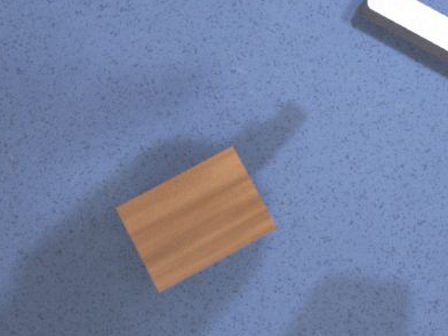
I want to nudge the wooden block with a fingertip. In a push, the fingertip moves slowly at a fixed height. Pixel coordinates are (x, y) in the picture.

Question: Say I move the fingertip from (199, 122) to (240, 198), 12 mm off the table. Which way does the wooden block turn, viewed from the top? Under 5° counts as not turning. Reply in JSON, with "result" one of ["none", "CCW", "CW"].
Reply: {"result": "CW"}
